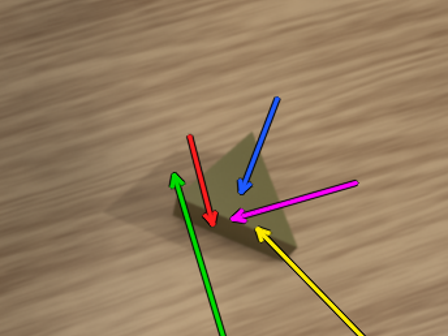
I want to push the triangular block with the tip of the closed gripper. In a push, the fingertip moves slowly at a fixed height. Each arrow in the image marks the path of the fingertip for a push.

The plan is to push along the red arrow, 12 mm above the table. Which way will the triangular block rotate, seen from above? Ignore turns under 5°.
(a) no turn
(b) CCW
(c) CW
b
